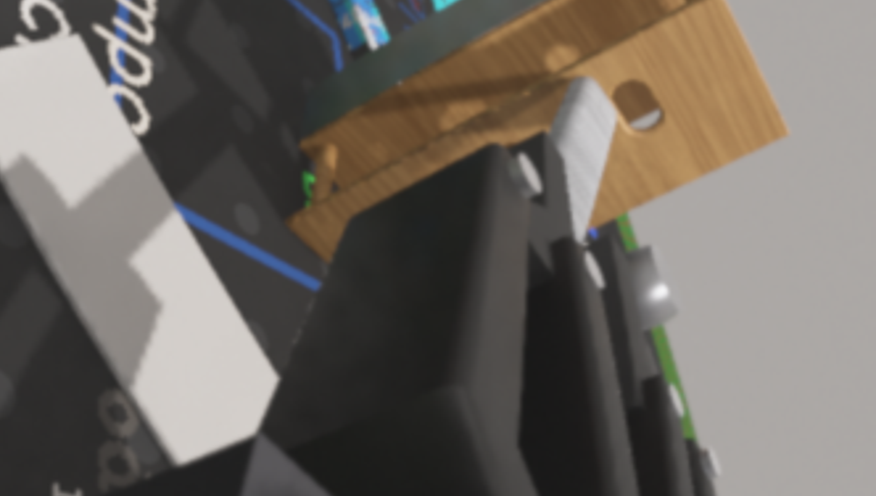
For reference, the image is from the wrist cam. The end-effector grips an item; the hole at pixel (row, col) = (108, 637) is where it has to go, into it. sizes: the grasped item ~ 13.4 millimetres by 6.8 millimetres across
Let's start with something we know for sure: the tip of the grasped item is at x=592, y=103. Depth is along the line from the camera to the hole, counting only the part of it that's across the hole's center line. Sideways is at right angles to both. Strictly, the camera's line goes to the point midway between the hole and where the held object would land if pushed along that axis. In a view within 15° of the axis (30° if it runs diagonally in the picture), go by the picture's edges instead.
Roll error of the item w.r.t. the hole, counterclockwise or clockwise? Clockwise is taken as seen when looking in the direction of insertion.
Counterclockwise
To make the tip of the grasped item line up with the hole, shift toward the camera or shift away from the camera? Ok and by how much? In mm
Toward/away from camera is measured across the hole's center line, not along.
6.5 mm away
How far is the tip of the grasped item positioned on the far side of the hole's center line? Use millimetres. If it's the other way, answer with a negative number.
-6.5
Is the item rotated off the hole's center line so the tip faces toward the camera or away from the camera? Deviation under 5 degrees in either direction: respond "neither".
Away
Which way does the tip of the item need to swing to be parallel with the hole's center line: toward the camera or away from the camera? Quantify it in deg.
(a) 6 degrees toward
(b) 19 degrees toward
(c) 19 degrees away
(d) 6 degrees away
b
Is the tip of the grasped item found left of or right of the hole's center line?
Left
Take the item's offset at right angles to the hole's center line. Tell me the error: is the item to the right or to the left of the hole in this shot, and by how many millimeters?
To the left, 9.2 millimeters
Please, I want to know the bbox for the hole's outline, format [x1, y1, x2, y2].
[611, 82, 661, 134]
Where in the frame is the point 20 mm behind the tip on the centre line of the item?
x=581, y=136
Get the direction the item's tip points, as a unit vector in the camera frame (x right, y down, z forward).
[0.31, -0.48, 0.82]
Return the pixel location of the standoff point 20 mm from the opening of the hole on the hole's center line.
x=654, y=164
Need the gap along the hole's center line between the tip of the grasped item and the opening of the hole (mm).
2.6
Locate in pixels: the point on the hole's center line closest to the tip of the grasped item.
x=639, y=115
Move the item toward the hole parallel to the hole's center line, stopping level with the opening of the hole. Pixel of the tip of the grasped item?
x=591, y=96
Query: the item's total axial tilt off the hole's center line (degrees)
21
